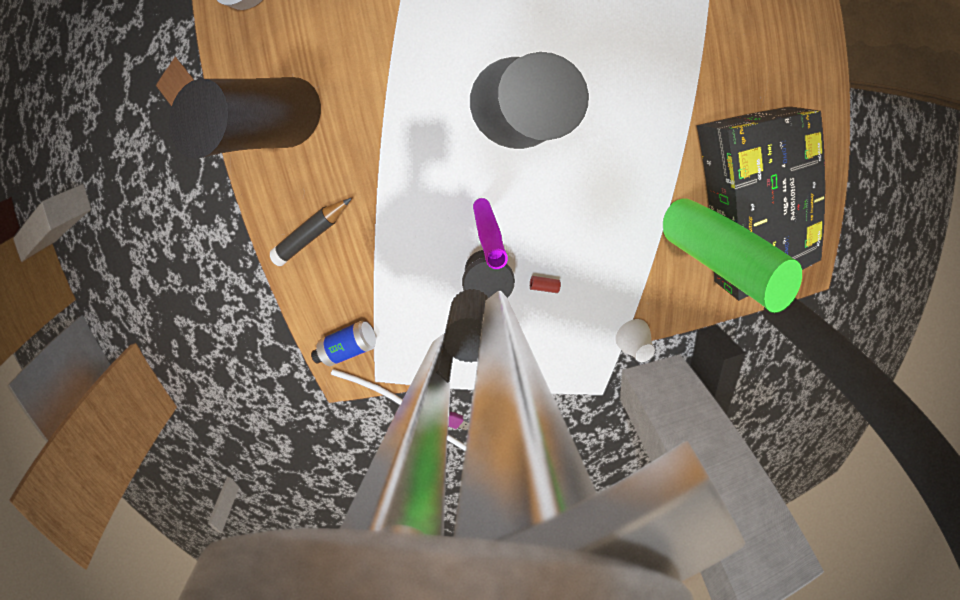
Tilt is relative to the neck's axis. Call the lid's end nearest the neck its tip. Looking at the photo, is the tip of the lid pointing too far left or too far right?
It's pointing too far right.

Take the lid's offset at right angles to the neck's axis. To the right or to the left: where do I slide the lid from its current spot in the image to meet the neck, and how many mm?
To the right, 15.4 mm

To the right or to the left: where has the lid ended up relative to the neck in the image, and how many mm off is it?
To the left, 15.4 mm

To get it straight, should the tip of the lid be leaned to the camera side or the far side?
Lean it 6° to the camera side.

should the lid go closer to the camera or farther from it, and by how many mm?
closer to the camera, 2.1 mm

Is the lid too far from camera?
Yes
